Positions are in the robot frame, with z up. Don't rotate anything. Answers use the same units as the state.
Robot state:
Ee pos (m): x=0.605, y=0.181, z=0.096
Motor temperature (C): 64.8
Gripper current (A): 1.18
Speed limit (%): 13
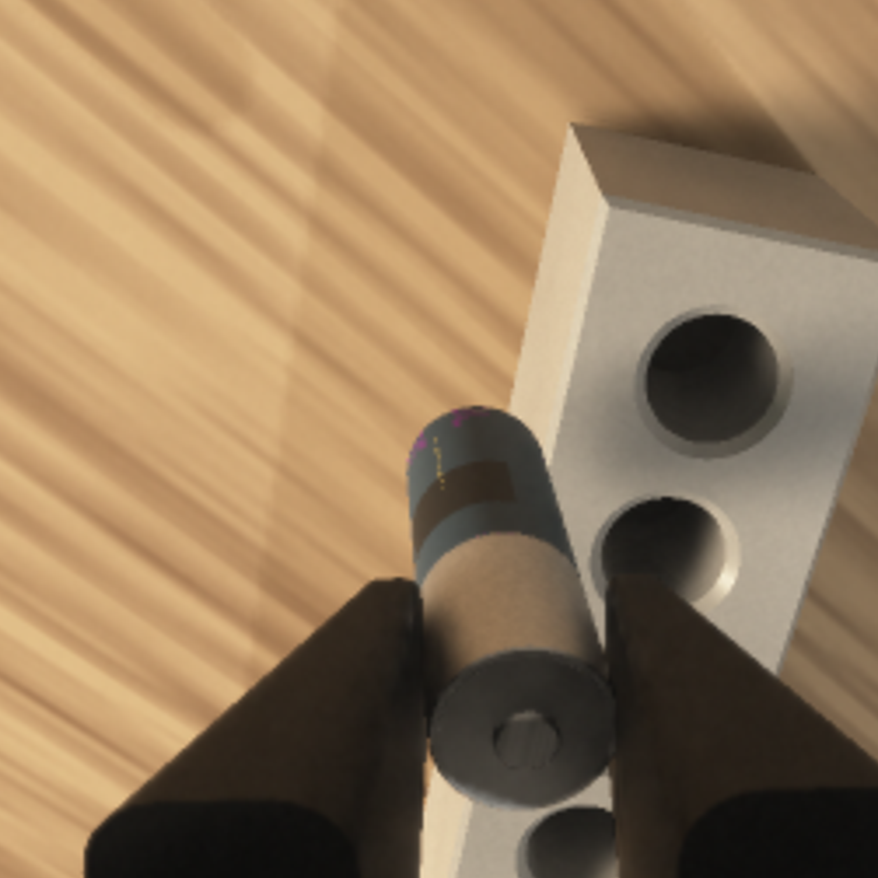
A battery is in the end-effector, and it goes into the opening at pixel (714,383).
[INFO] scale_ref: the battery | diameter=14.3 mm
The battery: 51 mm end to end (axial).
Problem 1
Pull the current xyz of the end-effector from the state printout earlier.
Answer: x=0.605, y=0.181, z=0.096
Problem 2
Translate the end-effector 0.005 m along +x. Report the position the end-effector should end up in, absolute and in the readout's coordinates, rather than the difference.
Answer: x=0.610, y=0.181, z=0.096
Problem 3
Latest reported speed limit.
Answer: 13%
